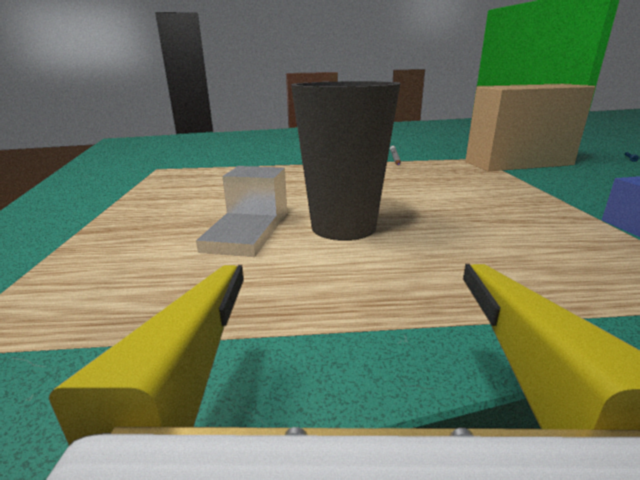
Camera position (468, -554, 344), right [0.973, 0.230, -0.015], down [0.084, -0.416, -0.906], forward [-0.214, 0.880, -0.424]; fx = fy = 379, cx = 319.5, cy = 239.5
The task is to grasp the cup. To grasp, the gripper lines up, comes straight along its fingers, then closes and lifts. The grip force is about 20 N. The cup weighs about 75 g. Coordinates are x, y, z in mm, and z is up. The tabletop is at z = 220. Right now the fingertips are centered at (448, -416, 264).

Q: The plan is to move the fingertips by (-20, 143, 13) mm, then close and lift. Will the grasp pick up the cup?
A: Yes.
